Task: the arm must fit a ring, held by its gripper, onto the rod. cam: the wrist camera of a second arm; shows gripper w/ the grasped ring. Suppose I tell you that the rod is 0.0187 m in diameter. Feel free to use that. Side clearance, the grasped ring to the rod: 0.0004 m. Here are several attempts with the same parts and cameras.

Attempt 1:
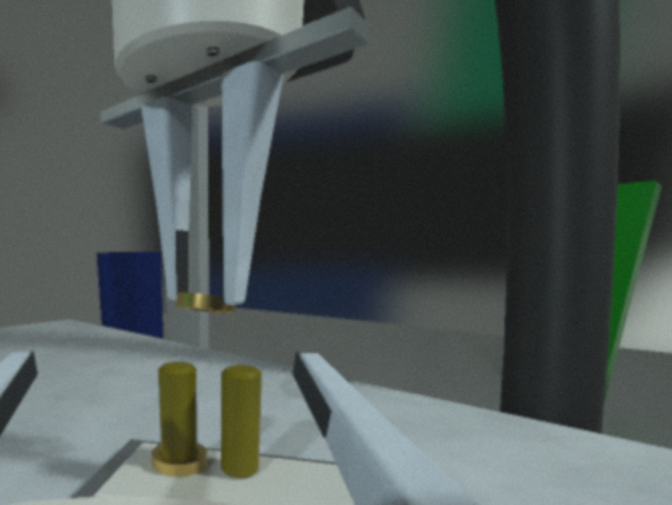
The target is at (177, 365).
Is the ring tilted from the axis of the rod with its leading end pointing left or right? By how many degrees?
7° left

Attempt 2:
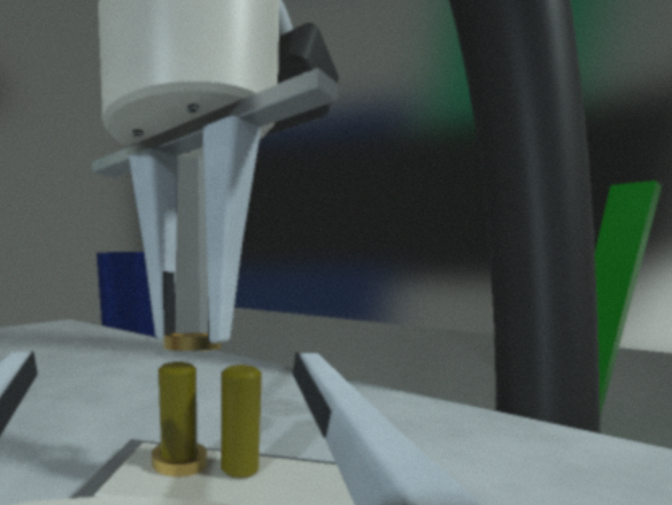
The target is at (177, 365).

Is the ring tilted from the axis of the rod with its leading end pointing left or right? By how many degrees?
1° left

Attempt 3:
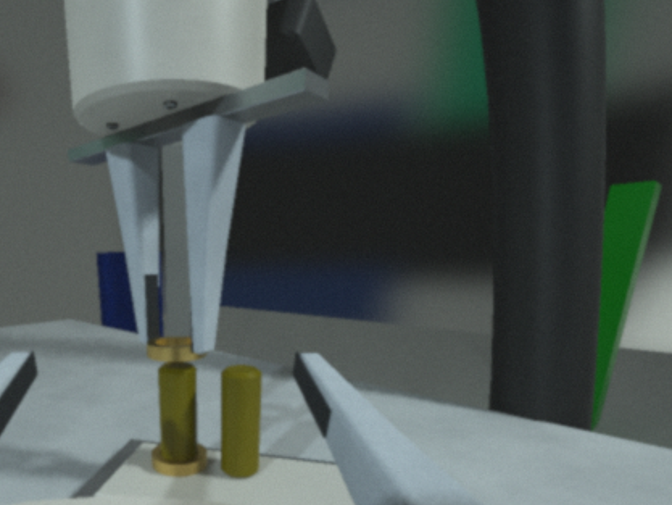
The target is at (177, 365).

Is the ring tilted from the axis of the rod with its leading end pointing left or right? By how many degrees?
0°

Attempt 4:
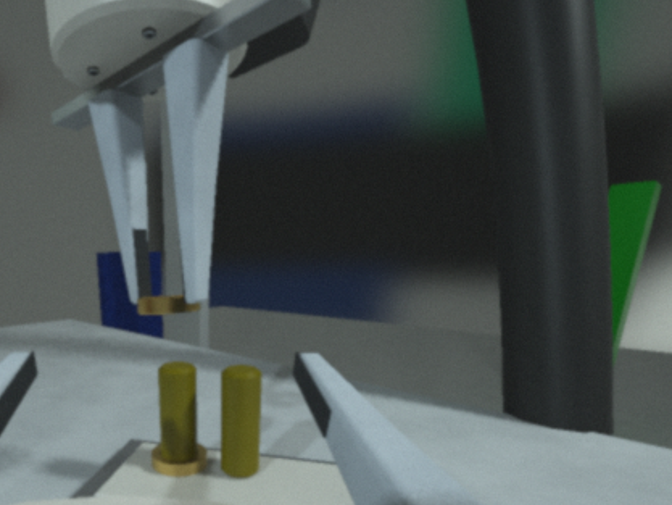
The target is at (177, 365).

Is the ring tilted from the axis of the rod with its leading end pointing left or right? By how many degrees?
2° right

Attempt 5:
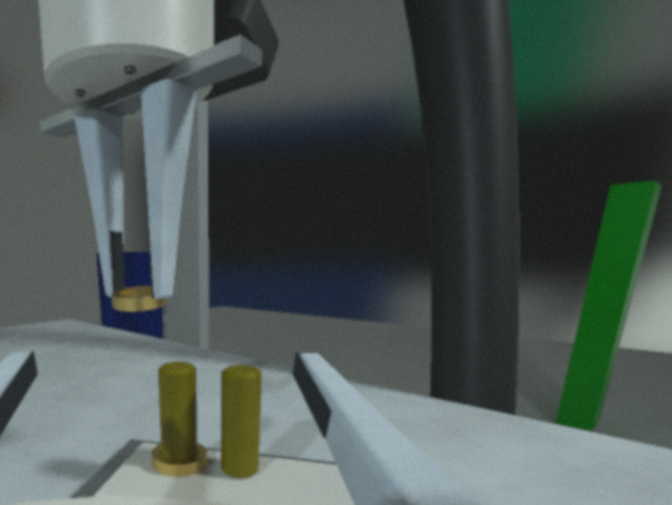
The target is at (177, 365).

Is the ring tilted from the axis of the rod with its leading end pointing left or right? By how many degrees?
3° right

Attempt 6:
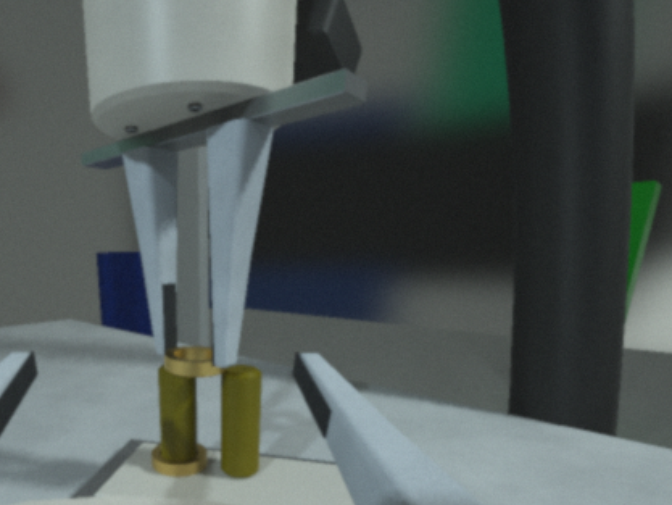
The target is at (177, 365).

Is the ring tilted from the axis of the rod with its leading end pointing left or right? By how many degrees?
2° left

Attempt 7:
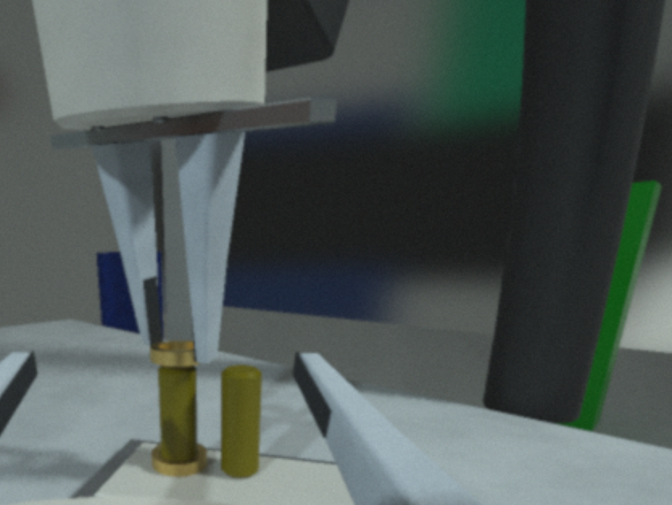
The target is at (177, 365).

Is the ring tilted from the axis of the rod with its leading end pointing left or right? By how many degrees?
0°

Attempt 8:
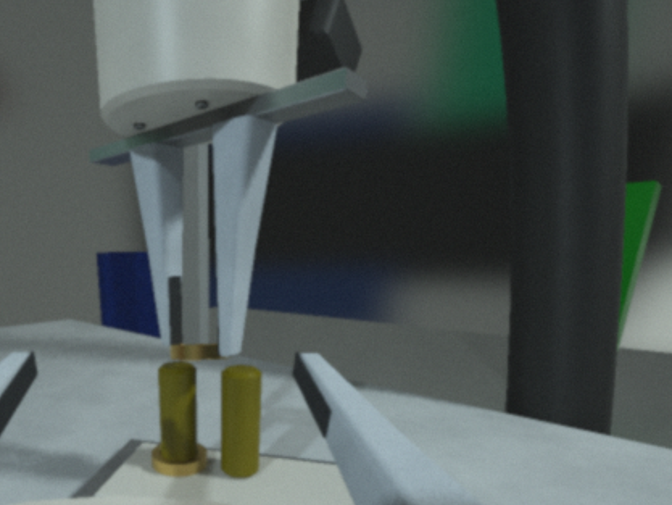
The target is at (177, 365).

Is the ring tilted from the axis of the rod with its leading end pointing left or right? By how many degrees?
0°
